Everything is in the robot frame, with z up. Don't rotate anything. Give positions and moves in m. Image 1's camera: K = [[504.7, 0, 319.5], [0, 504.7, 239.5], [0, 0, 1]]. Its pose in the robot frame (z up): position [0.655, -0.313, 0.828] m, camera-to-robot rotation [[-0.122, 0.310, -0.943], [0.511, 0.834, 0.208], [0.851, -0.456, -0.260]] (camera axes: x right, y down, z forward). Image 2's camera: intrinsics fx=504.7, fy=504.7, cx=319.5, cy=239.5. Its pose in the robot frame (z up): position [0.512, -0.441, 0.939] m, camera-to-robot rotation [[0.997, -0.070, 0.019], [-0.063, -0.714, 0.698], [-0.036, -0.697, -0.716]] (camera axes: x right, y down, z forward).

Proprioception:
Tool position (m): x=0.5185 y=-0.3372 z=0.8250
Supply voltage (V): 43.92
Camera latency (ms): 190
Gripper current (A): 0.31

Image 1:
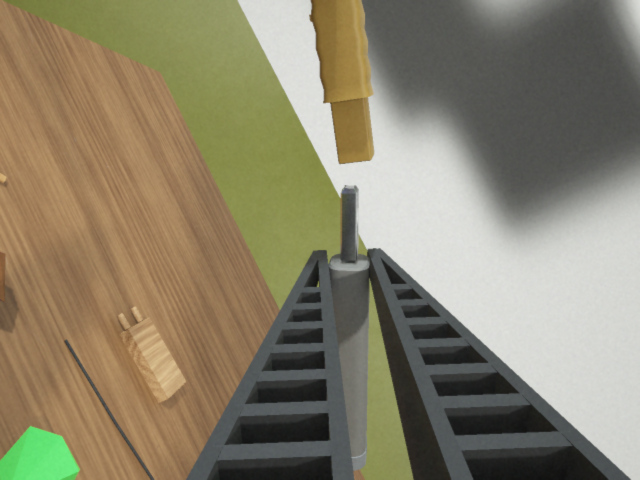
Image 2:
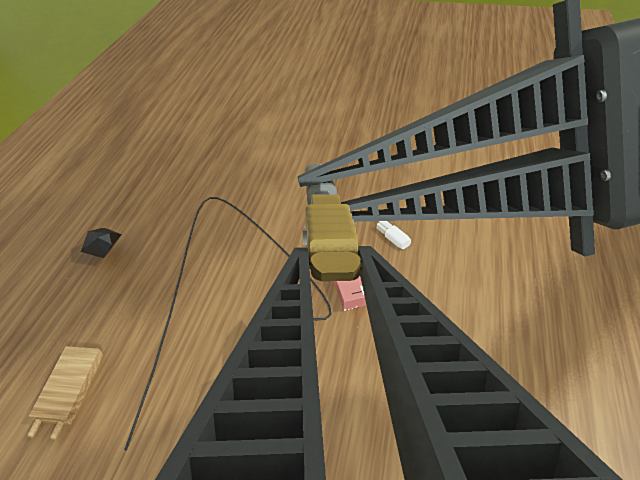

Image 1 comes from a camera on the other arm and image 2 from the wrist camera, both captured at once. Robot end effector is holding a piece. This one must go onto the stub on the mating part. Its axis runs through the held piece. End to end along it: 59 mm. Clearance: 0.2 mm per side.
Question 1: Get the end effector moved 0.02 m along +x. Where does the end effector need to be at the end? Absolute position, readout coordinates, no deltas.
x=0.5385 y=-0.3372 z=0.8250
